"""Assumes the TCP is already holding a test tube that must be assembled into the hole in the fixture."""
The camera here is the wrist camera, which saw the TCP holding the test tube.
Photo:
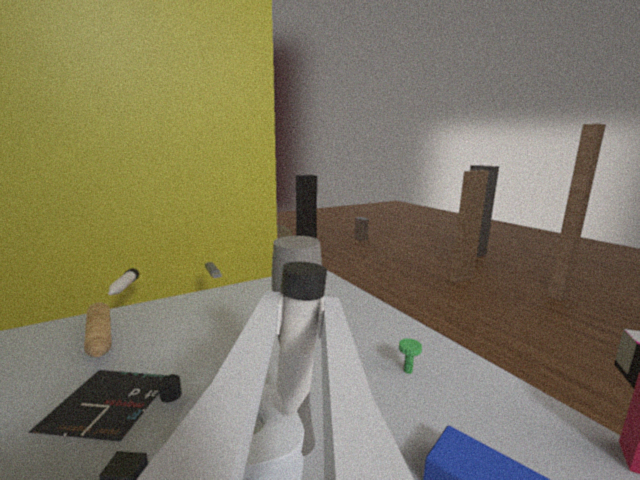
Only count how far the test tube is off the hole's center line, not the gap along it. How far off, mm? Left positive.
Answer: -20.1 mm
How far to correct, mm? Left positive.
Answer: 20.1 mm
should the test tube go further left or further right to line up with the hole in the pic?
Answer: further left
